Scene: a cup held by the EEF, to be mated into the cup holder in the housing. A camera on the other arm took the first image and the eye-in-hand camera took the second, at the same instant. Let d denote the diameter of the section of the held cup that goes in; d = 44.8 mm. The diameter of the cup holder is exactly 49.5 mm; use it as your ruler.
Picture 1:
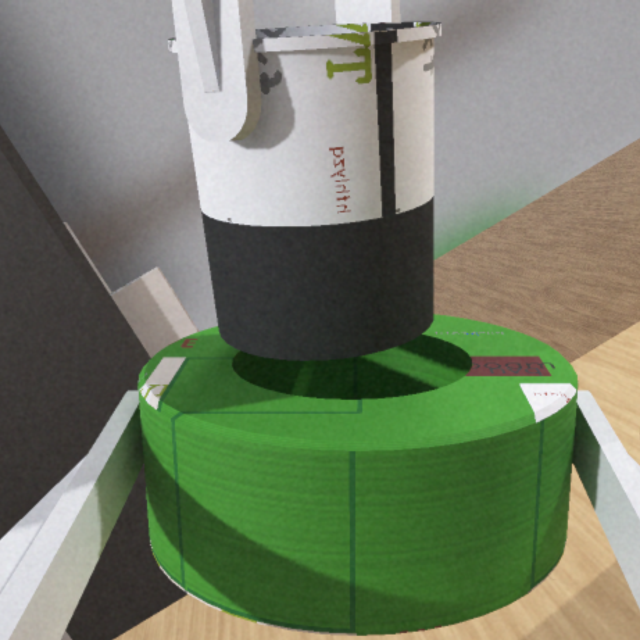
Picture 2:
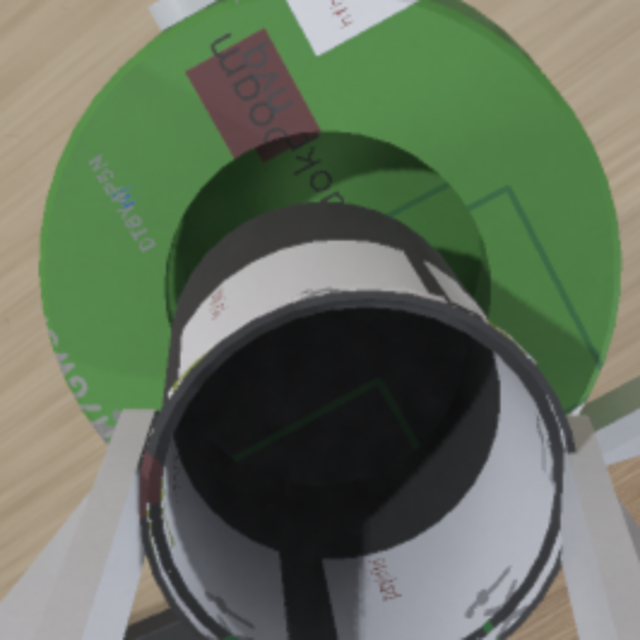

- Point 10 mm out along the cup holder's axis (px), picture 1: (352, 312)
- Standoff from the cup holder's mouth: 8 mm
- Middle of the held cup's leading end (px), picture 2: (322, 349)

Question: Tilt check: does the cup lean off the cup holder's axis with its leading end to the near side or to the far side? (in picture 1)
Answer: Far side

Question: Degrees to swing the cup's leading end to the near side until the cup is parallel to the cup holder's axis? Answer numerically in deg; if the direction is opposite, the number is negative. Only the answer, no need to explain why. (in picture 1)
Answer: 5
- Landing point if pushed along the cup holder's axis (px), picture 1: (327, 353)
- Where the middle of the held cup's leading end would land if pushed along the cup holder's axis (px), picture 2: (323, 334)
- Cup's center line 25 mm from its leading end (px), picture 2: (337, 407)
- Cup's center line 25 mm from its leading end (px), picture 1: (318, 200)
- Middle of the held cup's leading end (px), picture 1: (326, 318)
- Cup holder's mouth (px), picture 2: (327, 293)
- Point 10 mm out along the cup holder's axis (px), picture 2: (326, 312)
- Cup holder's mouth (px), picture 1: (352, 359)

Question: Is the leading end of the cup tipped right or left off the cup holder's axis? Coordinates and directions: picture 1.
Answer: Right

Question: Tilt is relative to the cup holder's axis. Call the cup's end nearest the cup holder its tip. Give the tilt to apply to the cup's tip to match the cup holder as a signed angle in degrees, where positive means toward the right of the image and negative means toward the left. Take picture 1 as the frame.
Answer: -3°

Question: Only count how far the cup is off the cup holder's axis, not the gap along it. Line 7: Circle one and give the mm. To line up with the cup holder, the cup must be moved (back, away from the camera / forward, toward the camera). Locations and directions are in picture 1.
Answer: Forward, toward the camera, 4 mm

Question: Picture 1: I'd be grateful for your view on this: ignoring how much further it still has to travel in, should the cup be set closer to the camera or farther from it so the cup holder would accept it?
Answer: closer
